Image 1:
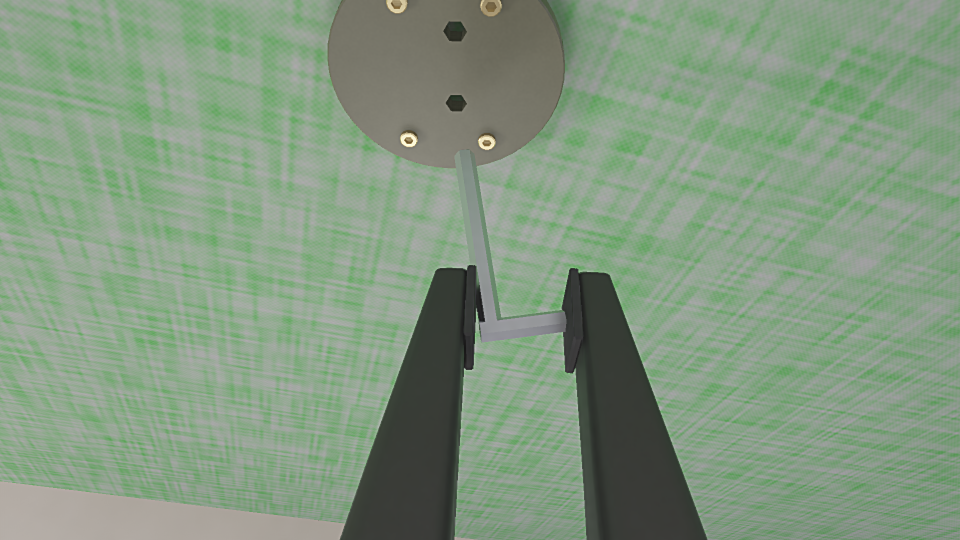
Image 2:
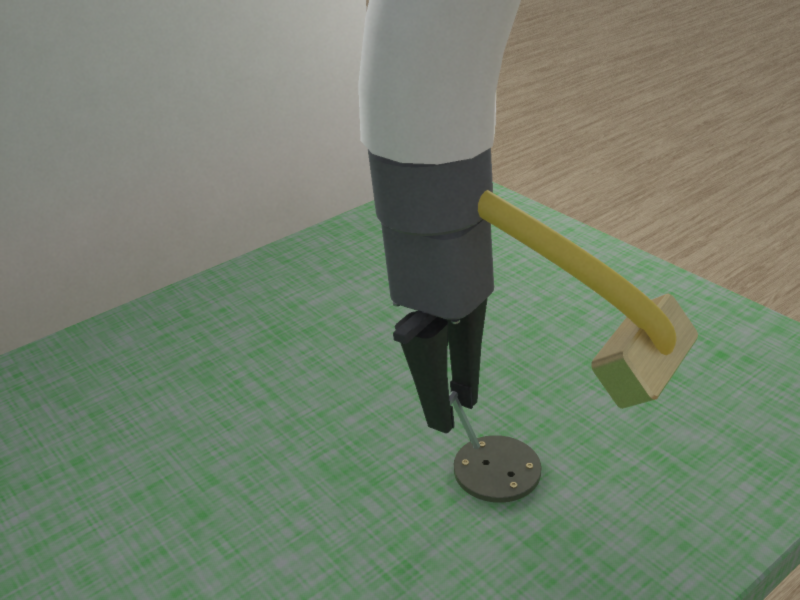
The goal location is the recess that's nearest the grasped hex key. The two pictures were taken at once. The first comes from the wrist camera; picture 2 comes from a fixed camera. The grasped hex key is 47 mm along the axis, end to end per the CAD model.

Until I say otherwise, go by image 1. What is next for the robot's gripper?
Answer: Swing the grasped hex key's back end 12 degrees to the left and 16 degrees nearer to the camera, pivoting on its tip. Move the grasped hex key 3 mm to the left and 5 mm nearer to the camera. Then guide it straight in.
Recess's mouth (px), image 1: [456, 103]
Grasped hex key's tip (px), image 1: [464, 153]
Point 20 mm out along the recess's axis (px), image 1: [450, 153]
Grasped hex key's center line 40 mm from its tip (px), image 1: [488, 309]
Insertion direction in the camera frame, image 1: [0.03, -0.75, 0.66]
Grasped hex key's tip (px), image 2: [477, 446]
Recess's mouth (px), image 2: [485, 462]
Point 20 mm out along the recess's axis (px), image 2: [486, 439]
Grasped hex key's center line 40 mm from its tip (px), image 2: [455, 401]
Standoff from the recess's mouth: 13 mm
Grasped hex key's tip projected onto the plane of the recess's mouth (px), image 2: [476, 461]
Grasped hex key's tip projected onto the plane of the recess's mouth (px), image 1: [466, 121]
